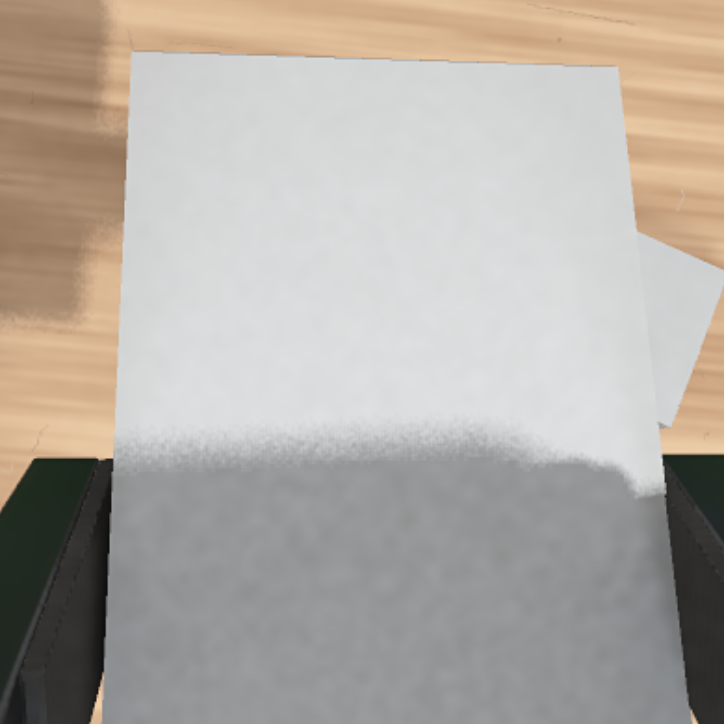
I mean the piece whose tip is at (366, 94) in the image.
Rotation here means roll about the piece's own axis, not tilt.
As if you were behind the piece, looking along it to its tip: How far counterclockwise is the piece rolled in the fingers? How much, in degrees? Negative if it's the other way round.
-5
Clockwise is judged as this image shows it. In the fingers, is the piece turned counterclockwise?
No
